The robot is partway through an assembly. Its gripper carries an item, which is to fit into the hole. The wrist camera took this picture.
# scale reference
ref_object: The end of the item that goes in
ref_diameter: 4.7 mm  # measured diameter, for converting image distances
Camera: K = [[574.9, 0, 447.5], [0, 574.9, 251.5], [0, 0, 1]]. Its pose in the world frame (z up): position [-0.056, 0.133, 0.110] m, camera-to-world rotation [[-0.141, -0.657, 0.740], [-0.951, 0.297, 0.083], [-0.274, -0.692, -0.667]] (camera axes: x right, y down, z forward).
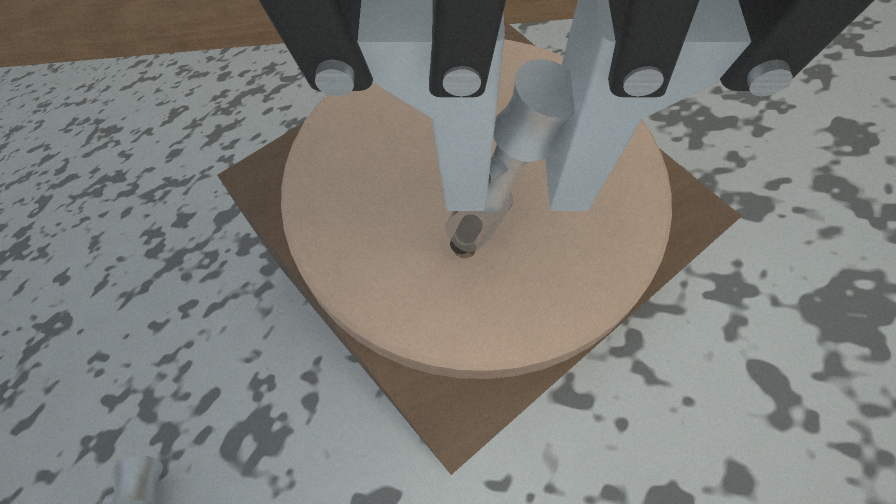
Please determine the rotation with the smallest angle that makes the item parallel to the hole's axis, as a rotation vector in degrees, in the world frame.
[-12, 4, -4]
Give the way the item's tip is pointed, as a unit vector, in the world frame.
[0.41, 0.41, -0.81]
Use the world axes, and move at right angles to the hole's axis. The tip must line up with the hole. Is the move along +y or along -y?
-y
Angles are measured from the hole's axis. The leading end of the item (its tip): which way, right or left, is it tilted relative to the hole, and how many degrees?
Left, 13°
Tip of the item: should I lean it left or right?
Right.
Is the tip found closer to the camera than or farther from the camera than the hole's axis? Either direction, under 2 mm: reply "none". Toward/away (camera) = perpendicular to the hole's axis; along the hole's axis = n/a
none
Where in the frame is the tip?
(459, 245)
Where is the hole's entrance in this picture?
(464, 247)
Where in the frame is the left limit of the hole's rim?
(453, 247)
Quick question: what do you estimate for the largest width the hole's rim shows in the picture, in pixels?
22 px
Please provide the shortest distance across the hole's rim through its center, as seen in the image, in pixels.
20 px
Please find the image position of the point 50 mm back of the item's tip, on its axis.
(541, 102)
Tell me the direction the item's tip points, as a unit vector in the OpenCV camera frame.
[-0.22, 0.41, 0.88]
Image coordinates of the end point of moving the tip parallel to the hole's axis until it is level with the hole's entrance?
(459, 248)
